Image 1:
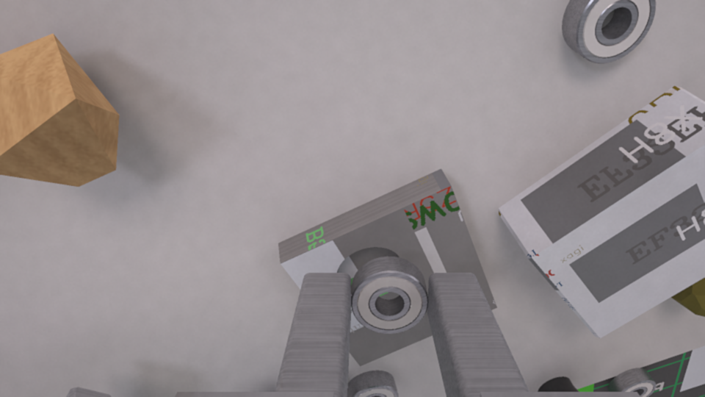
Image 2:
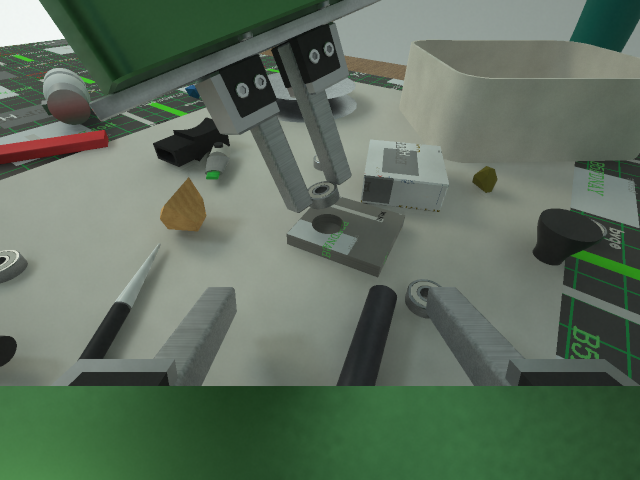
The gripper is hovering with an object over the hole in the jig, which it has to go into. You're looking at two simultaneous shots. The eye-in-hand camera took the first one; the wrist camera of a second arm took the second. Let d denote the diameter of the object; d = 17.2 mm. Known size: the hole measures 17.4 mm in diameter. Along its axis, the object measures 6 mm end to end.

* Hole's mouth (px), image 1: (369, 272)
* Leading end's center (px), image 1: (388, 287)
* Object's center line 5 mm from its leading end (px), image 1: (389, 301)
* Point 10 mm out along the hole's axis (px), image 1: (378, 301)
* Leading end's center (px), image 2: (323, 199)
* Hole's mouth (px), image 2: (327, 223)
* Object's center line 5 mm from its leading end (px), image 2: (321, 191)
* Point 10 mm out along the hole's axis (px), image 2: (328, 208)
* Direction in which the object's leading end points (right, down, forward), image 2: [0.26, 0.73, 0.63]
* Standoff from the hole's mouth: 11.6 mm
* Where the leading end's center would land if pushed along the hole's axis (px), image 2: (323, 216)
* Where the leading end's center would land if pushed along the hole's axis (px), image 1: (377, 254)
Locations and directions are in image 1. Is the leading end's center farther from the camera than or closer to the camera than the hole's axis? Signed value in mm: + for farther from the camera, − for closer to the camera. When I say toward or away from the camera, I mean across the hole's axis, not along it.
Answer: -5.5
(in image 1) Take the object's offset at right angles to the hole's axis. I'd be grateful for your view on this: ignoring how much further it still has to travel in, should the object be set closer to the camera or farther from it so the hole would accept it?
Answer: farther
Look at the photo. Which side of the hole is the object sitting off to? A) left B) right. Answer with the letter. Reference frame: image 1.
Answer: B
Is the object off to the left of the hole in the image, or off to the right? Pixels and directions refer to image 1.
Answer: It's off to the right.
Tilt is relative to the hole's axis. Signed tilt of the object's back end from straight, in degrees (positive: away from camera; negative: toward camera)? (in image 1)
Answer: -14°
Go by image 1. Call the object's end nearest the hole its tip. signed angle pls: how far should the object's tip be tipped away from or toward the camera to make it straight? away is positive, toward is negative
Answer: -14°
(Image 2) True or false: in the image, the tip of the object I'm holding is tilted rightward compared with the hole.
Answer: True
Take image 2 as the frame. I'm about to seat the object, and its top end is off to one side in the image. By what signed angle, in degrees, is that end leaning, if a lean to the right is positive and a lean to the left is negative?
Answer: -16°
